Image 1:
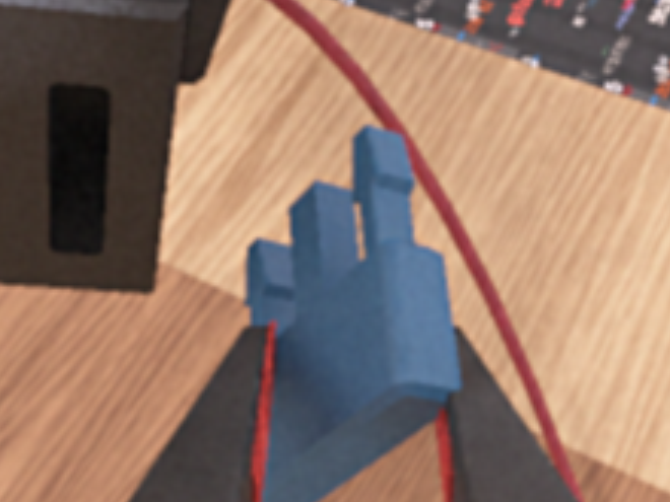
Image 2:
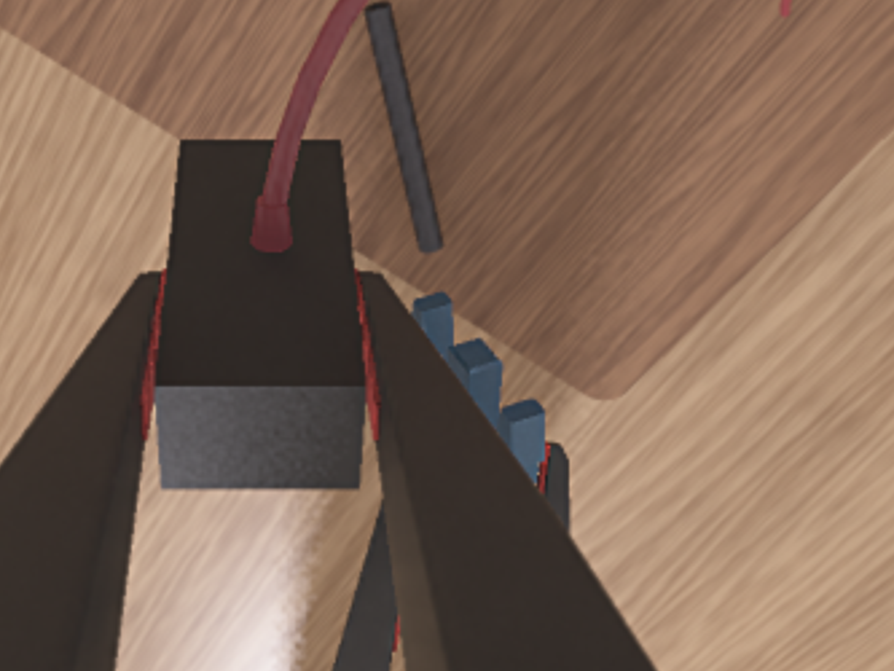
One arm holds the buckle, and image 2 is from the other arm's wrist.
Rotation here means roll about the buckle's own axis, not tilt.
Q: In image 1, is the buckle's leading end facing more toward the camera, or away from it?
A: away
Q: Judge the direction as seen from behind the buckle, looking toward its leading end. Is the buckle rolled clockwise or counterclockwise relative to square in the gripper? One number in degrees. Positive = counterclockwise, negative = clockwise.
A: -31.5
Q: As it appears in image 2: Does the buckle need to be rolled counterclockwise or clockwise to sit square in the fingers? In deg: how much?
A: clockwise, 31.5 degrees
